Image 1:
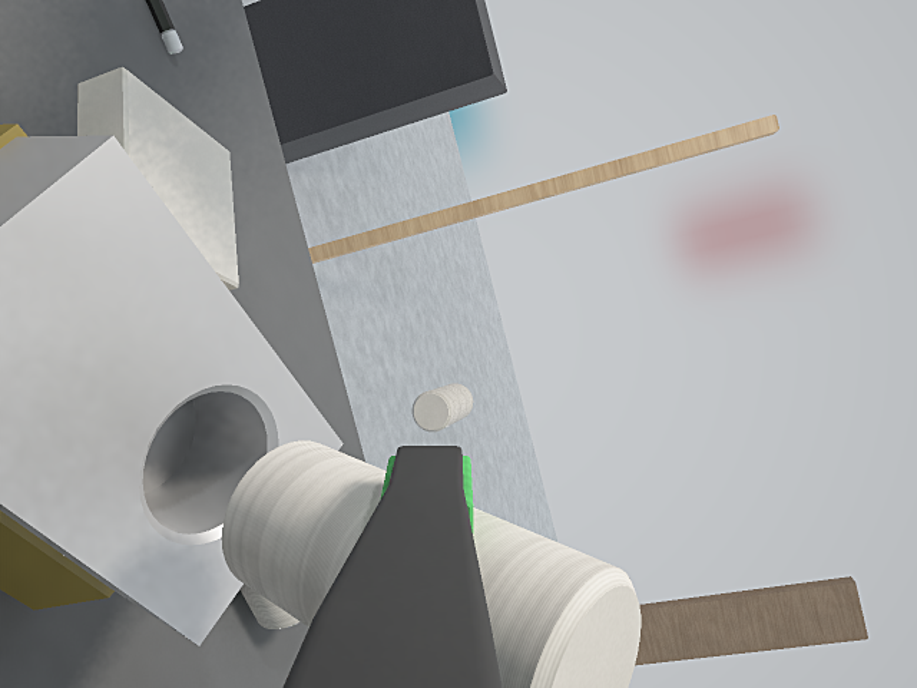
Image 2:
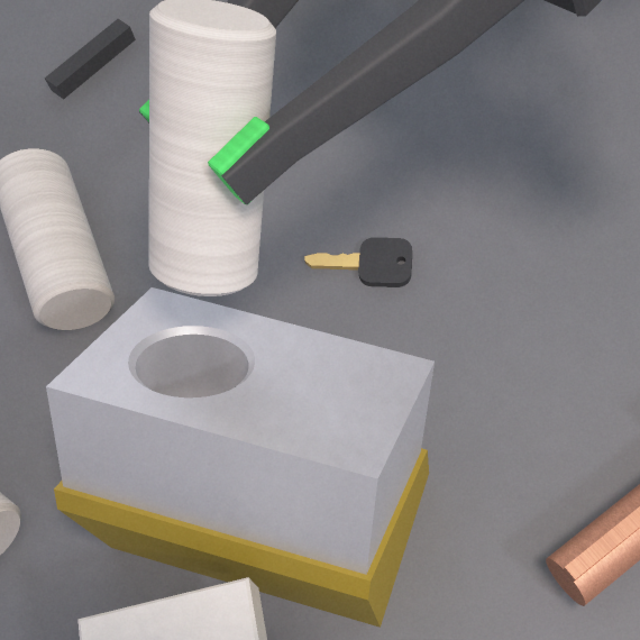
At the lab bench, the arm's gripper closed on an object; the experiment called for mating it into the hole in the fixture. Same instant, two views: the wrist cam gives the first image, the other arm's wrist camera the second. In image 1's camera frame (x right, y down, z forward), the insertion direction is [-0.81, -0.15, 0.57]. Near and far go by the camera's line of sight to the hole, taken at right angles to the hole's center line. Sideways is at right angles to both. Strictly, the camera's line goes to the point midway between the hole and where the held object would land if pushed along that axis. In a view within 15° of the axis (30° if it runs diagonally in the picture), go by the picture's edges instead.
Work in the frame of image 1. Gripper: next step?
Tilt the object's back end 3.1 degrees toward the top of the picture and 3.2 degrees to the far side, pivoting on its tip. Shift the object 4 mm toward the top of the picture and 4 mm to the far side. Then slide it straight in.
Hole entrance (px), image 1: [215, 464]
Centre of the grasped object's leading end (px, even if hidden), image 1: [282, 511]
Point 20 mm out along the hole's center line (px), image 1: [270, 487]
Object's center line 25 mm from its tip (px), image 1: [363, 554]
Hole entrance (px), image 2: [192, 360]
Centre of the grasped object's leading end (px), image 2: [203, 273]
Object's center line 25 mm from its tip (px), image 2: [207, 196]
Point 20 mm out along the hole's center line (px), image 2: [190, 307]
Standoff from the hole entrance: 30 mm
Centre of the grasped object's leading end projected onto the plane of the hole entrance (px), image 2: [206, 354]
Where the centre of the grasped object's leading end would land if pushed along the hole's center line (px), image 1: [196, 474]
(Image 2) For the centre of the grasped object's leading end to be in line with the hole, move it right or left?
Left
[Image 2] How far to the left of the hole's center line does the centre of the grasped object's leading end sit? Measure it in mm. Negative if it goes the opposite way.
-4
